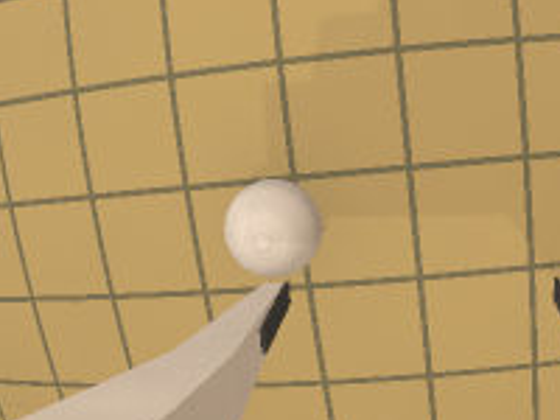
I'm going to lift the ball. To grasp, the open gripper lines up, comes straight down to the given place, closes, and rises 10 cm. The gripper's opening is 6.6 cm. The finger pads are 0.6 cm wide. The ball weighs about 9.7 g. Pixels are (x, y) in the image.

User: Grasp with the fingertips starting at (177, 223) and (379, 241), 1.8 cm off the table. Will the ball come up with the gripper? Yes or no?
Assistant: Yes
